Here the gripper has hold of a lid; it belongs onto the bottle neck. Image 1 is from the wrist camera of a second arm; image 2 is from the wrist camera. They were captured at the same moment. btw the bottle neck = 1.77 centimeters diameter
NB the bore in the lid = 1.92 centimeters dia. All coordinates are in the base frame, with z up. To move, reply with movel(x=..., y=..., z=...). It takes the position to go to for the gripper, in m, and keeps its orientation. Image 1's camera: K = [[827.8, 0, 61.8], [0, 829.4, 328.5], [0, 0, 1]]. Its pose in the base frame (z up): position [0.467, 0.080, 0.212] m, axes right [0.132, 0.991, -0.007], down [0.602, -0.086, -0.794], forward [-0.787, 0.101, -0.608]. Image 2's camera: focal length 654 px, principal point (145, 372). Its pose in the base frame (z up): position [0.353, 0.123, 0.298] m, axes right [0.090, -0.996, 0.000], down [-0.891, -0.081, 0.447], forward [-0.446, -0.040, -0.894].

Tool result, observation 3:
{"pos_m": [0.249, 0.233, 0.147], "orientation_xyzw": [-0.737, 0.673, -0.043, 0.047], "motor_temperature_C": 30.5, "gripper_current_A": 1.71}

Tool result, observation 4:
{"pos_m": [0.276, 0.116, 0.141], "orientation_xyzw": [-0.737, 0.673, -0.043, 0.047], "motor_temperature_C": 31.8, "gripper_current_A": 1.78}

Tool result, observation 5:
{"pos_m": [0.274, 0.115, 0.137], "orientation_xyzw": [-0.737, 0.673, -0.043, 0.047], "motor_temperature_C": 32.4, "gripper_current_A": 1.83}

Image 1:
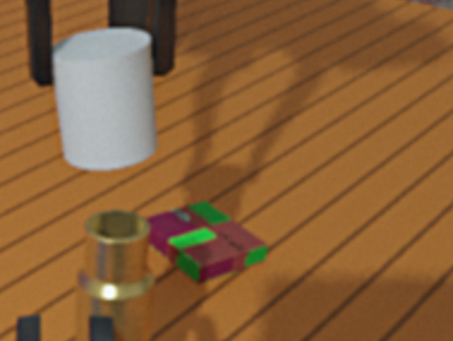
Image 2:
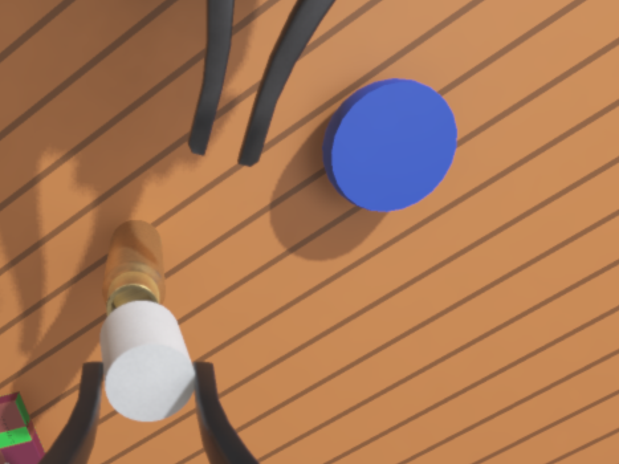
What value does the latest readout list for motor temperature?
32.4 C

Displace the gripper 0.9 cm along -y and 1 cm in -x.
movel(x=0.264, y=0.106, z=0.137)
